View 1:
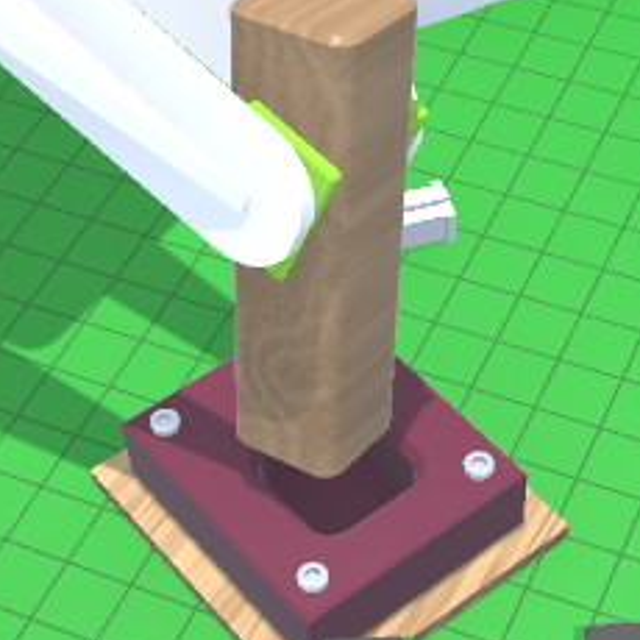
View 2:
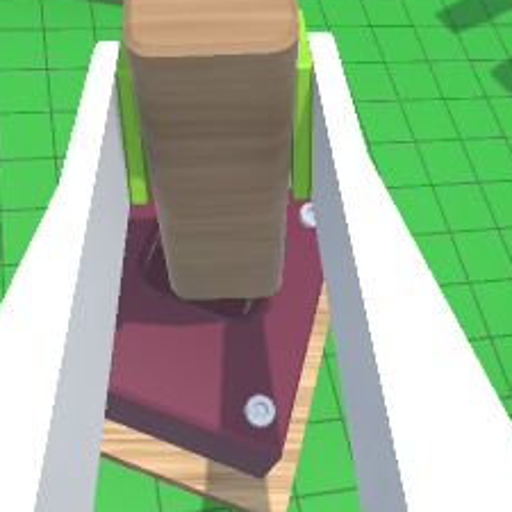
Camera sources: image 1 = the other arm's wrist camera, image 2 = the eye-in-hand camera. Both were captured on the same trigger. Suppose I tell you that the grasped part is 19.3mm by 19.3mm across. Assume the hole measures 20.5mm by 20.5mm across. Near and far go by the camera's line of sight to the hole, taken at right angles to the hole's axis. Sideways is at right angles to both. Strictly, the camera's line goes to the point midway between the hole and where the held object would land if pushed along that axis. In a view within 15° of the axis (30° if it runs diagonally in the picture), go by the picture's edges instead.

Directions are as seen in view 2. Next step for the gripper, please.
Tilt the grasped part's tail end 11.3 degrees right and 8.2 degrees away from the camera, pivoting on its tip. Roll it 18.4 degrees clockwise, as seen from its tail end. Move the grasped part 2.2 mm left and 2.3 mm away from the camera. Then slide it straight in.
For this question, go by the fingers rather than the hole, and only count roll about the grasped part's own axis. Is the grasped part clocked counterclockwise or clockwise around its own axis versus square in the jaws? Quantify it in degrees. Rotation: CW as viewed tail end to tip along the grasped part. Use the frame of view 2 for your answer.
0.0 degrees
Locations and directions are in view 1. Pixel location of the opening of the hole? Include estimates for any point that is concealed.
(336, 464)
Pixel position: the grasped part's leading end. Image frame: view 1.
(313, 432)
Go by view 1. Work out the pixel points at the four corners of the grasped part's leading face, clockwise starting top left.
(236, 440), (300, 386), (389, 425), (328, 482)
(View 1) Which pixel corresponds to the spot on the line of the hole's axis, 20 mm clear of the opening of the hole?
(329, 383)
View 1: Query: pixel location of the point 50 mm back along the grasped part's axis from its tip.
(321, 144)
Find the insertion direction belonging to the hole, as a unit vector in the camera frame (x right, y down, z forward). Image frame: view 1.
[0.03, 0.56, 0.83]
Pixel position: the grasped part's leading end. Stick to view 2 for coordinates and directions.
(225, 248)
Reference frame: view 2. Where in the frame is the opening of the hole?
(209, 252)
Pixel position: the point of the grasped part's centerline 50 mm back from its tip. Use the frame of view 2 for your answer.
(215, 86)
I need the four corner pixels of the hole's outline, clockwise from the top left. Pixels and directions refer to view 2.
(175, 189), (275, 226), (247, 321), (139, 279)
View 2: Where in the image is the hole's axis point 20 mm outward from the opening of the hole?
(232, 197)
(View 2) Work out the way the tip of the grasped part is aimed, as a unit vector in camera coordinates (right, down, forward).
[0.05, 0.58, 0.81]
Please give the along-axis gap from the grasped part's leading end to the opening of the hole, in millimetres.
7.6 mm
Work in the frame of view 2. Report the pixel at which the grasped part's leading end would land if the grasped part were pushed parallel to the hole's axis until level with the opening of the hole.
(216, 267)
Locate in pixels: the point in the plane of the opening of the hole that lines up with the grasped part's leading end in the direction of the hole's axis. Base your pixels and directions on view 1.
(316, 462)
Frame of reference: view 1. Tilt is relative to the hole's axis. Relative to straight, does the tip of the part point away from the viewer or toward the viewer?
toward
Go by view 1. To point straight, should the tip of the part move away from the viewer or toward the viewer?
away
